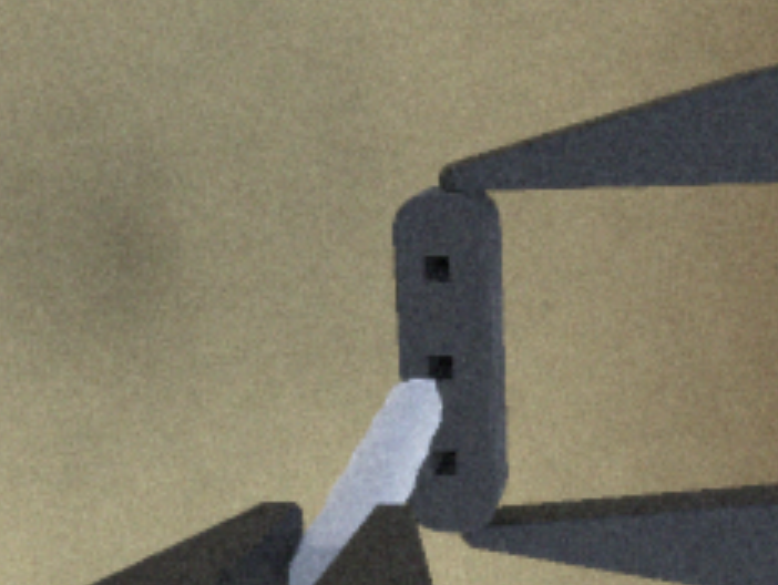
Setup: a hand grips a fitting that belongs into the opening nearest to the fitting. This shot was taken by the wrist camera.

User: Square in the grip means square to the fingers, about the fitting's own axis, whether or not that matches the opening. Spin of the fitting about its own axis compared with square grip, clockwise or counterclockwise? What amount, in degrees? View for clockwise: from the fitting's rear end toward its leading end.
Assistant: Hard to tell from this view: probably between 23 deg clockwise and 12 deg counterclockwise. I'd look again from closer, or from another side.

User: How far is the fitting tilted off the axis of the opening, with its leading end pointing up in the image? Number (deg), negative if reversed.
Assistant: -1

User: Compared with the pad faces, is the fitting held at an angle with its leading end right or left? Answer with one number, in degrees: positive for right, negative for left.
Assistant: -4

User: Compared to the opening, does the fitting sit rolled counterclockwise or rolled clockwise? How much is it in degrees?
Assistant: Hard to tell from this view: probably between 24 deg clockwise and 11 deg counterclockwise. I'd look again from closer, or from another side.

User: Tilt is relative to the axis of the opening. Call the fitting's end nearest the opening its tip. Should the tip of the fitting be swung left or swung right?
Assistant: It should be swung right.

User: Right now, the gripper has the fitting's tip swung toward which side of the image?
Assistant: Left

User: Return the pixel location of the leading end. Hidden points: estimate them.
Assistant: (422, 391)

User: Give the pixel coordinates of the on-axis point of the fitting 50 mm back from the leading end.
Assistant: (376, 483)

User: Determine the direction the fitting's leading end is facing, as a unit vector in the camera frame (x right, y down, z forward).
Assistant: [-0.07, -0.27, 0.96]

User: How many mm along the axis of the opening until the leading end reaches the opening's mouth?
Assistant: 23 mm

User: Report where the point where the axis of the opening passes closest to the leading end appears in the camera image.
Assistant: (415, 399)

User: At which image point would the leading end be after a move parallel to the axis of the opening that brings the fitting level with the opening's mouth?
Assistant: (447, 360)
